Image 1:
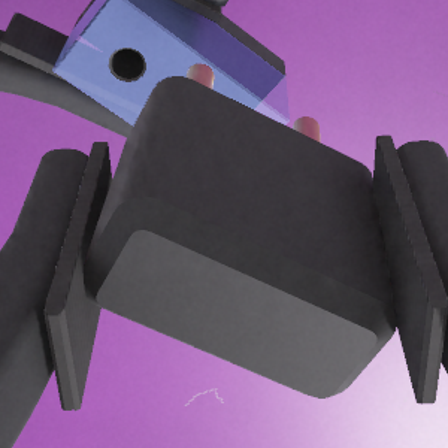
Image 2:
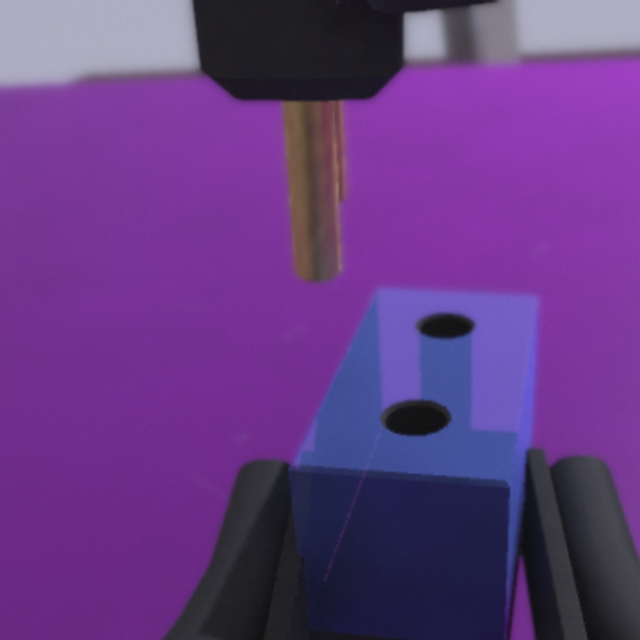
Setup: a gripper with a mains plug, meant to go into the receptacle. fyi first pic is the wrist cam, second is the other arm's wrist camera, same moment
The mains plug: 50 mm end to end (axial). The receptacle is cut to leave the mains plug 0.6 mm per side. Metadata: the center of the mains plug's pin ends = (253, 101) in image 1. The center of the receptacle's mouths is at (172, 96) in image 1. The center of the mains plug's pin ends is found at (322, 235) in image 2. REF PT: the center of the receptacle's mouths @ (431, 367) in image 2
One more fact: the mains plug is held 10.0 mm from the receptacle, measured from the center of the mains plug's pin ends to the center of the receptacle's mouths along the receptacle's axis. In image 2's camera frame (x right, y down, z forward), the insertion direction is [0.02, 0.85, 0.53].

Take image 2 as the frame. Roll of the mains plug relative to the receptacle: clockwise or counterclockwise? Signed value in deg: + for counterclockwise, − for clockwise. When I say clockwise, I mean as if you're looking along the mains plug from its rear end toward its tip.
+11

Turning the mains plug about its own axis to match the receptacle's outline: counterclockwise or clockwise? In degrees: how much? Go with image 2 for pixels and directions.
clockwise, 11°

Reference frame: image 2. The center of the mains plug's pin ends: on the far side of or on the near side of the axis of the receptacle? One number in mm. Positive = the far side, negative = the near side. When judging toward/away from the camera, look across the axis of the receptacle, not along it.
+10.6

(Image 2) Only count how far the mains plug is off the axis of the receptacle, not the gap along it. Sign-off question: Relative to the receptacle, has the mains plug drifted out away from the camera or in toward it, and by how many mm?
Out away from the camera, 10.6 mm

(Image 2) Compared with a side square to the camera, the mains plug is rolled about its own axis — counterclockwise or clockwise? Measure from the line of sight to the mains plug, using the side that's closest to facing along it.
clockwise

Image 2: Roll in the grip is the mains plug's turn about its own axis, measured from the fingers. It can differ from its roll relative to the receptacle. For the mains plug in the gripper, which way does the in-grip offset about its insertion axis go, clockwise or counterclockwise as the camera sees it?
clockwise

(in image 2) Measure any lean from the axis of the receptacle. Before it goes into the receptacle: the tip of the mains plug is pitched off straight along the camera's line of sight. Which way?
Away from the lens

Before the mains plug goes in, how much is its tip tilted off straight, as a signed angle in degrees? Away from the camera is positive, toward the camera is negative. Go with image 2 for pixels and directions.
+2°

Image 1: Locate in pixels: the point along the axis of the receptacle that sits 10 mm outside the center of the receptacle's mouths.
(167, 124)

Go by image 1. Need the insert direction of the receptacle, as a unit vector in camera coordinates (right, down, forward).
[0.02, -0.49, 0.87]

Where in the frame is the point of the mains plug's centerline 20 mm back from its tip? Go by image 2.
(311, 25)

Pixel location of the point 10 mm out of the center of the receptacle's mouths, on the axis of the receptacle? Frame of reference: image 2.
(430, 272)

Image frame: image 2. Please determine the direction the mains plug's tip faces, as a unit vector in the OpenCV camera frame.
[-0.01, 0.83, 0.56]

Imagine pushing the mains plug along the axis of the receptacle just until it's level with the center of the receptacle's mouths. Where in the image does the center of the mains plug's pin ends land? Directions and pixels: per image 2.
(329, 325)

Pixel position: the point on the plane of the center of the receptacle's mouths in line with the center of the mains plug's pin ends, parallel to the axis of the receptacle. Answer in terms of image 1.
(253, 74)

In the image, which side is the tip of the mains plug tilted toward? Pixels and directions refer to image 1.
Right

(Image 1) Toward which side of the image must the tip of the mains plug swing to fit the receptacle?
Left
